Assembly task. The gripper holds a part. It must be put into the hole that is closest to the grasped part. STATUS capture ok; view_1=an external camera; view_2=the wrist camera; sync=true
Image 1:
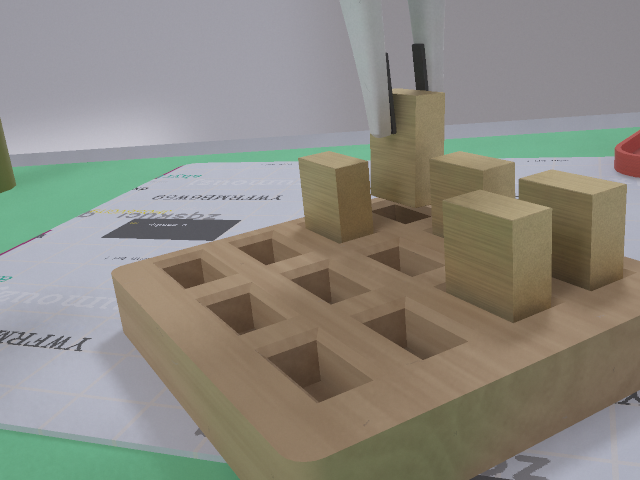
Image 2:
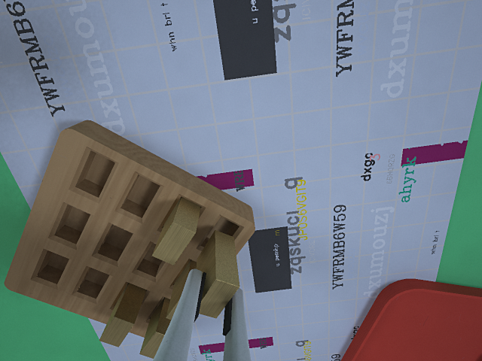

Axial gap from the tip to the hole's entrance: 0.50 cm
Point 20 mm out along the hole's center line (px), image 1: (396, 154)
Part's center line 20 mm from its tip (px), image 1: (406, 141)
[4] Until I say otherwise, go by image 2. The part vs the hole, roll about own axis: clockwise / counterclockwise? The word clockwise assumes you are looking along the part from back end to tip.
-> Counterclockwise
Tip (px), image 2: (215, 248)
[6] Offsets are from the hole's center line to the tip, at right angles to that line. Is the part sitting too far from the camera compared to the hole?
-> Yes
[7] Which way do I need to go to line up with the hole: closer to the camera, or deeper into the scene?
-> Closer to the camera.
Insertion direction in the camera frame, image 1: [0.10, 0.94, 0.33]
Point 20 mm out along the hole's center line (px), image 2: (218, 260)
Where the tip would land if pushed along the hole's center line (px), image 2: (215, 242)
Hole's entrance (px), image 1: (400, 209)
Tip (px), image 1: (406, 198)
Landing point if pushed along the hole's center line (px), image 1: (406, 212)
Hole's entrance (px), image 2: (219, 238)
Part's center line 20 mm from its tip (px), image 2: (215, 273)
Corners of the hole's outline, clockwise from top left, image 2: (220, 218), (239, 228), (218, 256), (200, 247)
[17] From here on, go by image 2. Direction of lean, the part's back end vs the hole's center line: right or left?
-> Right
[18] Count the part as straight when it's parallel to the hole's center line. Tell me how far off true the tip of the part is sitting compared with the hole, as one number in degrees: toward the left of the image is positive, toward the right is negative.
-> 3.7°
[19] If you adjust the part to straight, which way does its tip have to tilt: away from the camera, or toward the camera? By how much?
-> Away from the camera, 2.0 degrees
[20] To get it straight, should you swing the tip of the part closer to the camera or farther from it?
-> farther
